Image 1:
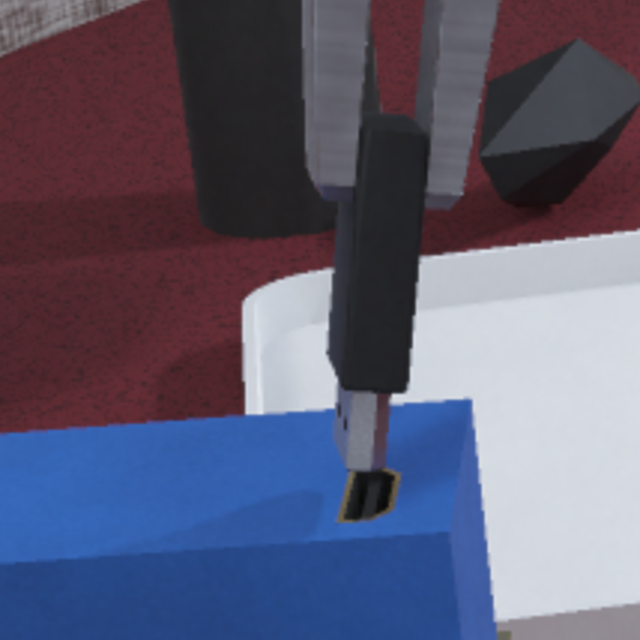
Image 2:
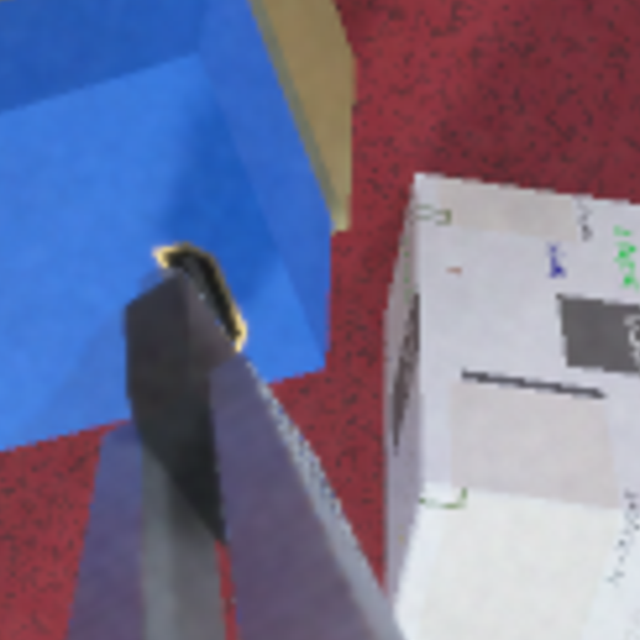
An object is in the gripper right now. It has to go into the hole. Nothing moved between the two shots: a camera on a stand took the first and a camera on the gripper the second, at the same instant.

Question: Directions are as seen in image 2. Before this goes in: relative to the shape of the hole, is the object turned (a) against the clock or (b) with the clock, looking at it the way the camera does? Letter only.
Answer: a
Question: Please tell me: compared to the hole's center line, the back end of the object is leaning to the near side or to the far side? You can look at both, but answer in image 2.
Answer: Near side
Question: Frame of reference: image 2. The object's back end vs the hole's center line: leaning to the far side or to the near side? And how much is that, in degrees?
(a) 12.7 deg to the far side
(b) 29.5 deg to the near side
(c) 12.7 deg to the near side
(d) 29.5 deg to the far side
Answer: c
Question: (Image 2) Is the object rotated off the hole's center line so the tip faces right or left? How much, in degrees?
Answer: Left, 5.6 deg
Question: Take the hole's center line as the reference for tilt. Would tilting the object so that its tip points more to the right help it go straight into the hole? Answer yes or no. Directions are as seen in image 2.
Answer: yes
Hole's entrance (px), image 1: (370, 494)
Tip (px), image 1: (359, 456)
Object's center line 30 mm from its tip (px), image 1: (382, 181)
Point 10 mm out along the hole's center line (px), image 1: (359, 408)
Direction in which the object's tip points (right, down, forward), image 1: [-0.10, 0.93, 0.35]
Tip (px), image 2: (192, 318)
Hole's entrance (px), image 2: (205, 301)
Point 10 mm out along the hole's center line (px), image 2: (198, 354)
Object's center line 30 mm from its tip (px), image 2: (206, 440)
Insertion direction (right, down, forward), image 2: [0.08, -0.58, 0.81]
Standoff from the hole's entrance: 4 mm
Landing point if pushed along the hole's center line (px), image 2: (195, 297)
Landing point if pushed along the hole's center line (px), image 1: (363, 491)
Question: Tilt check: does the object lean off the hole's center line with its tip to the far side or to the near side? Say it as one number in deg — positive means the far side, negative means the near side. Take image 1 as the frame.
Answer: -7.1
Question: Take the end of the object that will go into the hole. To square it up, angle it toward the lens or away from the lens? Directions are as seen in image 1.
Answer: Away from the lens
